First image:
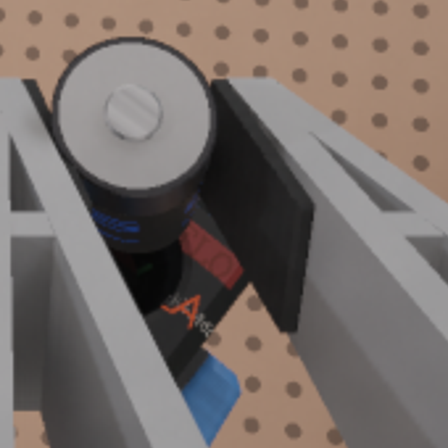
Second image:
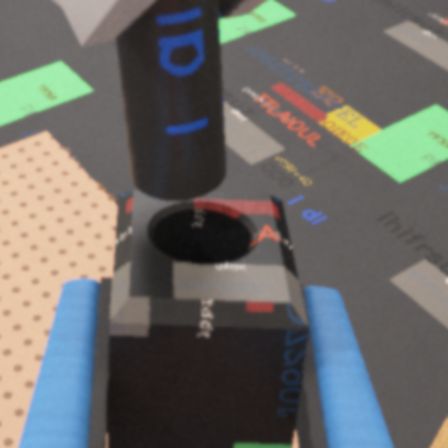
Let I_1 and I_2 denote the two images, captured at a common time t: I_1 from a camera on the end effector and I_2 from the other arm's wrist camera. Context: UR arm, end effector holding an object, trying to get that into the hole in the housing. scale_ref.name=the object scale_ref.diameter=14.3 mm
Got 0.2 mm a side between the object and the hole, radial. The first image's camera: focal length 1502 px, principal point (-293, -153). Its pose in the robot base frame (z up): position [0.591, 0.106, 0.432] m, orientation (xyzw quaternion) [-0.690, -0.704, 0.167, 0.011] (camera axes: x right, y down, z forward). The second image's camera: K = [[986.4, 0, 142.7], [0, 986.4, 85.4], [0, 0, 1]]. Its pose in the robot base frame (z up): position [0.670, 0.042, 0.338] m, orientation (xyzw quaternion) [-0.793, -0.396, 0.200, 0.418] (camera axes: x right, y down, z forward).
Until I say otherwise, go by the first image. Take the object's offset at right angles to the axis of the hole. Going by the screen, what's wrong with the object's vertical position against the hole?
It's high
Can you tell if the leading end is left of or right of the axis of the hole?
Right
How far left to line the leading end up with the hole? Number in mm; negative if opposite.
1.0
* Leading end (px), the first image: (133, 191)
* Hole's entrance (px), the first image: (122, 254)
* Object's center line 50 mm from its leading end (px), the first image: (133, 114)
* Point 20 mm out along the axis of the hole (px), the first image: (150, 236)
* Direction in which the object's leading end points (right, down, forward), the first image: [0.26, 0.34, 0.90]
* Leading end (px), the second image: (179, 173)
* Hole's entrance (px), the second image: (202, 231)
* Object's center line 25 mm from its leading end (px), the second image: (167, 26)
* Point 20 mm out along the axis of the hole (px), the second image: (211, 111)
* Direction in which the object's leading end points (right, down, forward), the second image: [0.08, 0.84, 0.53]
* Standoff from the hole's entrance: 6.5 mm
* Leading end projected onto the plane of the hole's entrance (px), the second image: (176, 209)
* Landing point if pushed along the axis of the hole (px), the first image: (125, 198)
